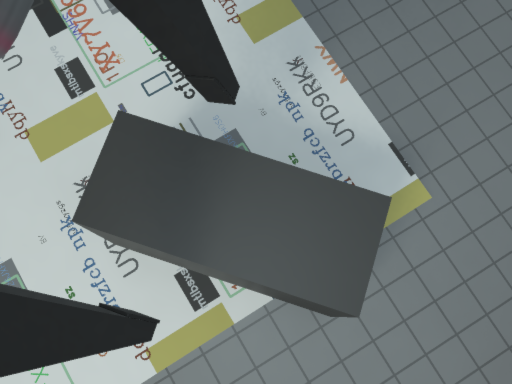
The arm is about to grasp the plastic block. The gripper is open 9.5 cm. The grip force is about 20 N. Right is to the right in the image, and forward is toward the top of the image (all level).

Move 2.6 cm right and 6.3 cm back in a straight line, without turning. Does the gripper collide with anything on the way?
No
